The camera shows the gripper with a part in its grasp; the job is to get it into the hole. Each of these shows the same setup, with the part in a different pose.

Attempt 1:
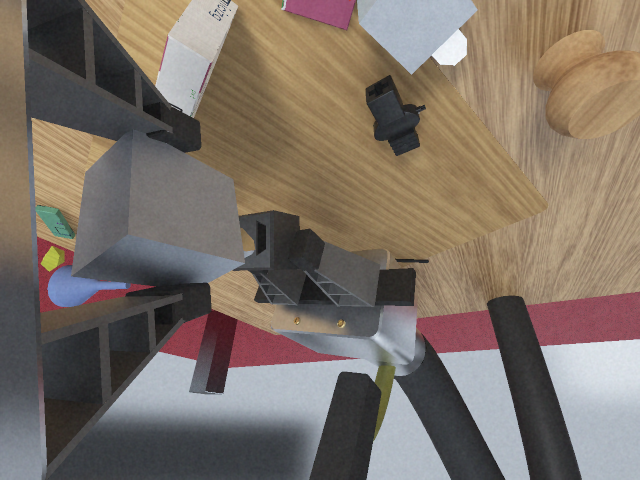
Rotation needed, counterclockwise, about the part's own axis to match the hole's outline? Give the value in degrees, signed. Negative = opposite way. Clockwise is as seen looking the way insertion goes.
-21
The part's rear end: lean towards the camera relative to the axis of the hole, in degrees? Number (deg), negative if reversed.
-1
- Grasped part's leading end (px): [252, 246]

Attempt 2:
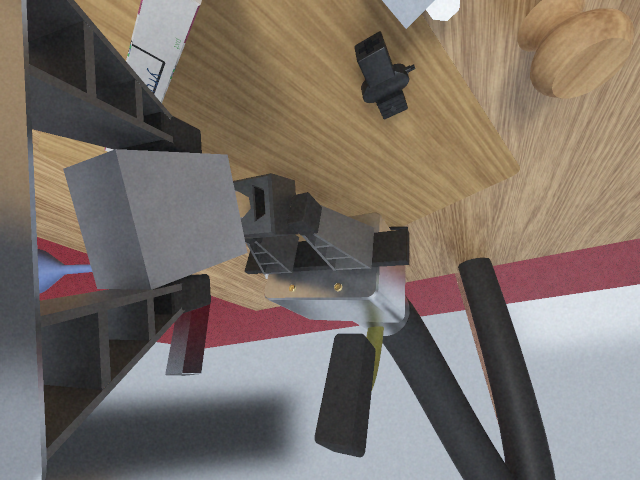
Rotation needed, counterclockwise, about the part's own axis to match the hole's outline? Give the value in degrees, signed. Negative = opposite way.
0
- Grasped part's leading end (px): [247, 203]

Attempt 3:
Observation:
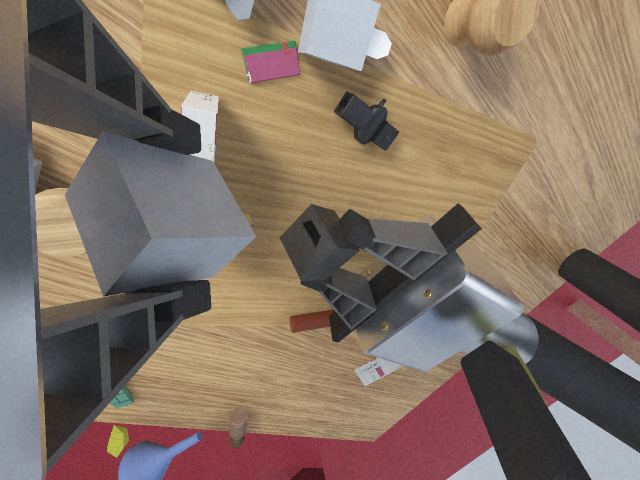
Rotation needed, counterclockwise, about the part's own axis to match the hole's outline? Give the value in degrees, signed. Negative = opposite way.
3
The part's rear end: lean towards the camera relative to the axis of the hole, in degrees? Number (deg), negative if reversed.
11
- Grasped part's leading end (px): [249, 220]

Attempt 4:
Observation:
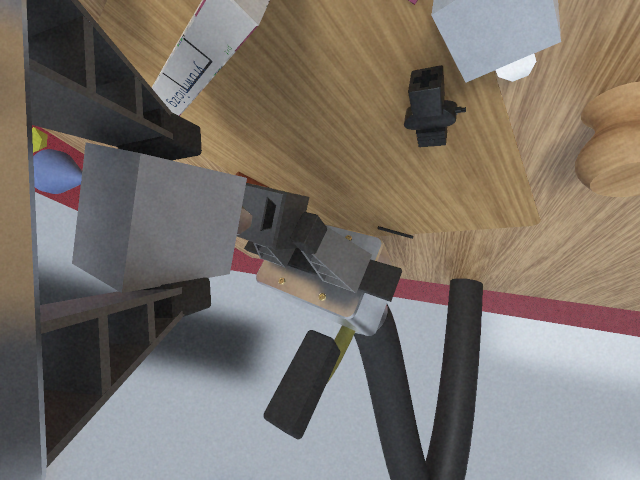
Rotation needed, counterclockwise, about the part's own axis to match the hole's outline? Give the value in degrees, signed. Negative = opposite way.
-1
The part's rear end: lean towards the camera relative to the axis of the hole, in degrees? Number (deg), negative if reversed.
0
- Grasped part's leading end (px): [249, 220]

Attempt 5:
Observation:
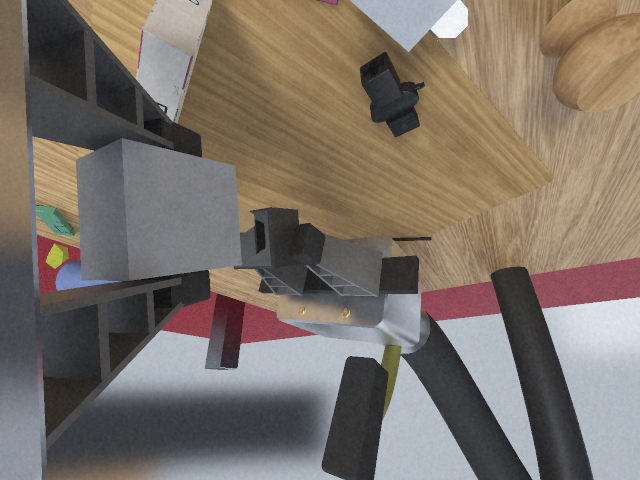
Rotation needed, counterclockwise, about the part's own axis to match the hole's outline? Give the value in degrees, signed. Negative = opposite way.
0
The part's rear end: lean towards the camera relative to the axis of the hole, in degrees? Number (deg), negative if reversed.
1
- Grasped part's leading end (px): [252, 220]

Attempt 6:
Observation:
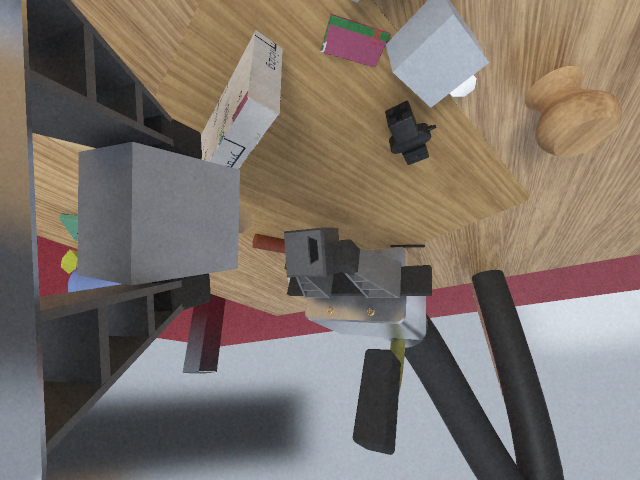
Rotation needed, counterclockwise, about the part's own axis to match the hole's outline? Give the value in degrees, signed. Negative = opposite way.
7
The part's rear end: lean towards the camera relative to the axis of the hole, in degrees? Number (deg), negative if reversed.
0
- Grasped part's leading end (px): [249, 220]

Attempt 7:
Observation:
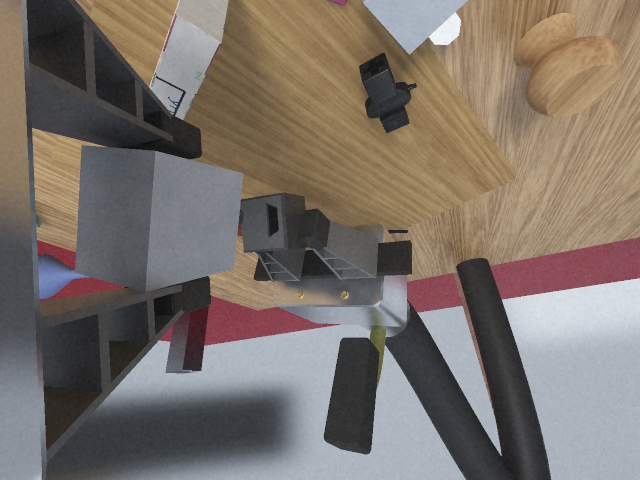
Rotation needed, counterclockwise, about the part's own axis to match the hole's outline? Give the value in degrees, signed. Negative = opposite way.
13
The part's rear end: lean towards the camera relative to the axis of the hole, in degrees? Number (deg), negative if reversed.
6
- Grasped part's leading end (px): [241, 217]

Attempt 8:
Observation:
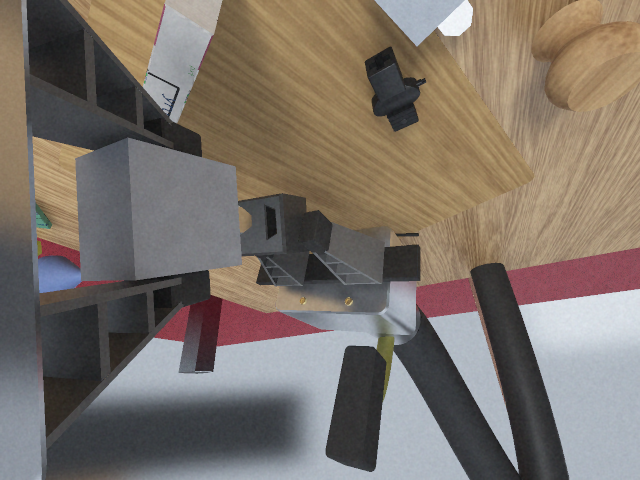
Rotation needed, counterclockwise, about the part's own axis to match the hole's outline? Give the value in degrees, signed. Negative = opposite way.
0
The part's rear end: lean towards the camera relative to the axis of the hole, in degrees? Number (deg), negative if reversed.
0
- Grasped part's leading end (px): [249, 220]
